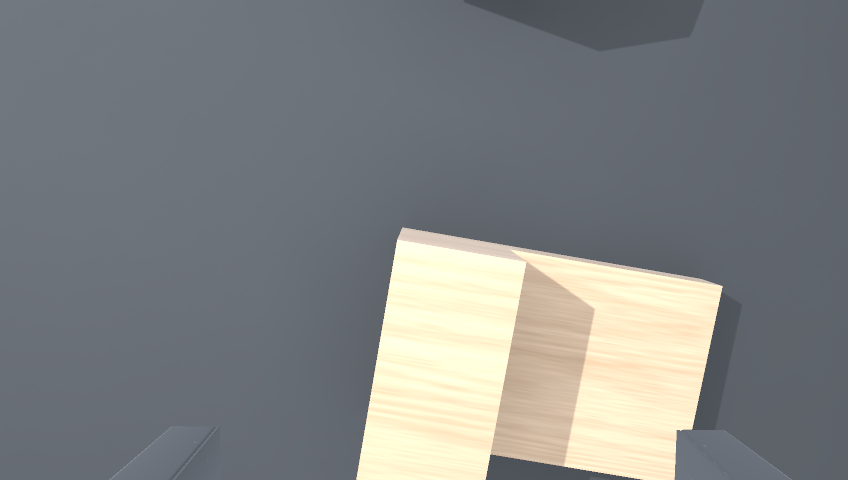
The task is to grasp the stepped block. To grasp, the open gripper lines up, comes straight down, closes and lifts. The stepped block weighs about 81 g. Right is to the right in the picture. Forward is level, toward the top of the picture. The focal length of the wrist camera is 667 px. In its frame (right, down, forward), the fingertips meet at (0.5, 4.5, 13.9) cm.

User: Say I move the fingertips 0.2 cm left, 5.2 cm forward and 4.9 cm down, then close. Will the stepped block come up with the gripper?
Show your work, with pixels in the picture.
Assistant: Open fingertips: (263, 197) and (608, 200)
Their height above the table: 1.7 cm
Way in: clear.
Between the pads: nothing. They close 0.3 cm to the side of it.
Answer: No
